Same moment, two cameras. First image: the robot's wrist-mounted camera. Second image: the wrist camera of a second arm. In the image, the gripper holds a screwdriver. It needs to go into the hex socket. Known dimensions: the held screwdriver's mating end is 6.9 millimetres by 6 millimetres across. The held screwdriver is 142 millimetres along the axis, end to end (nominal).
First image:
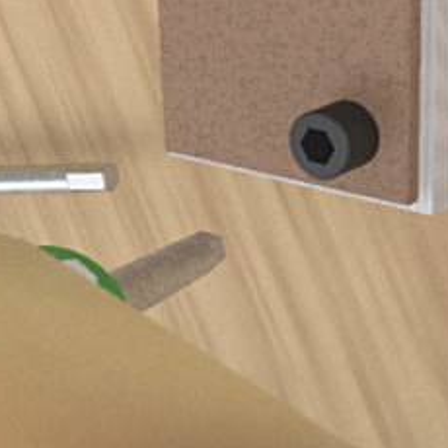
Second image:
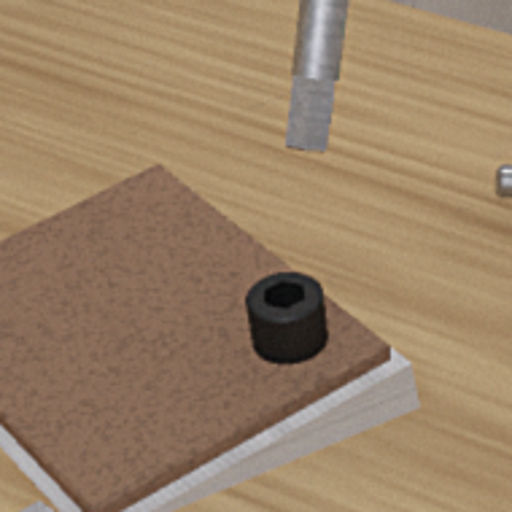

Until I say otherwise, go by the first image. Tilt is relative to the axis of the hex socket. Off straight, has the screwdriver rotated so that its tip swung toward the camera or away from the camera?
Away from the camera
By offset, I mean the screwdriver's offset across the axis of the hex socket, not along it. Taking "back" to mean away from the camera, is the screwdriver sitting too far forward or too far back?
too far back
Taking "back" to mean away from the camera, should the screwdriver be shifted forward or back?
forward
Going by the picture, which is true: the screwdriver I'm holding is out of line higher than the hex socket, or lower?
lower
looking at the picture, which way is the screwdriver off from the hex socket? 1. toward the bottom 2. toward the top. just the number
1
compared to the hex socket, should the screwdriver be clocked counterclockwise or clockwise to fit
counterclockwise
